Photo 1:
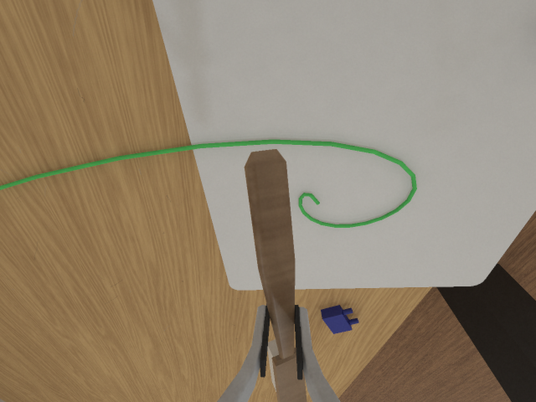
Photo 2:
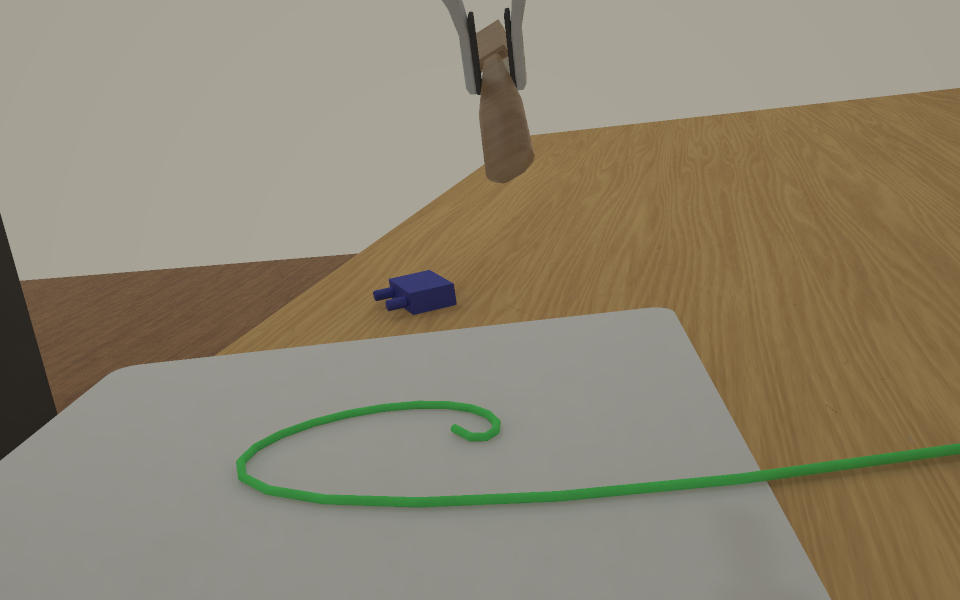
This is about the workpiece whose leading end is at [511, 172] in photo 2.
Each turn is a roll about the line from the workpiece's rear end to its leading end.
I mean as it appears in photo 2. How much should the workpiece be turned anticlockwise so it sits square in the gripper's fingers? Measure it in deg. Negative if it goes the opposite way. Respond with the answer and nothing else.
-25
